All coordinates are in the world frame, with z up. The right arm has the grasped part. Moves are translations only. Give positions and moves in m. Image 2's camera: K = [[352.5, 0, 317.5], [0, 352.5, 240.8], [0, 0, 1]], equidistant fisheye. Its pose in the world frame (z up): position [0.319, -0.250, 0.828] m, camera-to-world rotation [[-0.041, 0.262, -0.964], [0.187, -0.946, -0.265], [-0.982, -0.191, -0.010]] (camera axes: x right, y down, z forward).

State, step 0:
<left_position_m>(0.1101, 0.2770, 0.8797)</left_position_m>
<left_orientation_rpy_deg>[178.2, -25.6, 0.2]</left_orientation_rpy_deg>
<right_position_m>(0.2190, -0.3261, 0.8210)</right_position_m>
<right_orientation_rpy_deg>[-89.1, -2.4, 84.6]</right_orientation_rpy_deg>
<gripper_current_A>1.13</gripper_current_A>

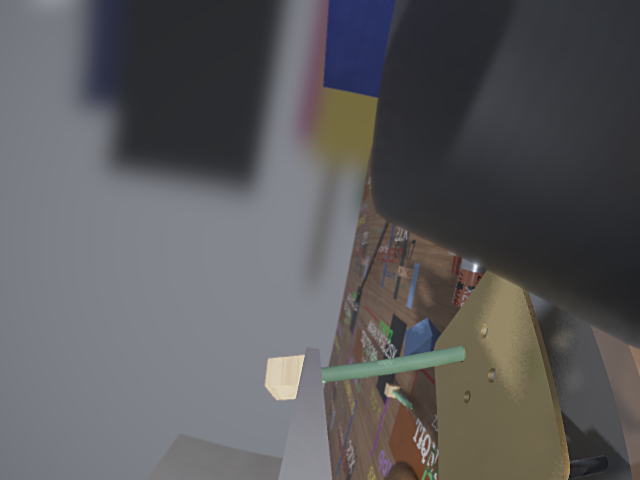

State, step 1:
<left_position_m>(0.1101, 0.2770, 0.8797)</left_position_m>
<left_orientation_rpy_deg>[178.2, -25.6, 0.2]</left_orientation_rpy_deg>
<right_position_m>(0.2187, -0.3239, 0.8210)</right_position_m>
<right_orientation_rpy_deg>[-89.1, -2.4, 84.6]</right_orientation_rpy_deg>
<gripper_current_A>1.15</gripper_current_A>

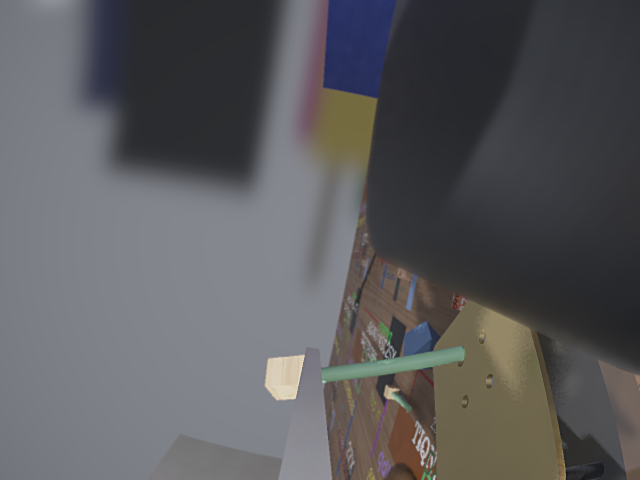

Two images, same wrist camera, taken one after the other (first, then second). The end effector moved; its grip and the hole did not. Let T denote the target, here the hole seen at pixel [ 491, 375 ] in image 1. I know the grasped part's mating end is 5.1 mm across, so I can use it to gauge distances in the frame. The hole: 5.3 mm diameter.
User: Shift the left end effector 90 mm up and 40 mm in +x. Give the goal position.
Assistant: (0.1501, 0.2770, 0.9697)
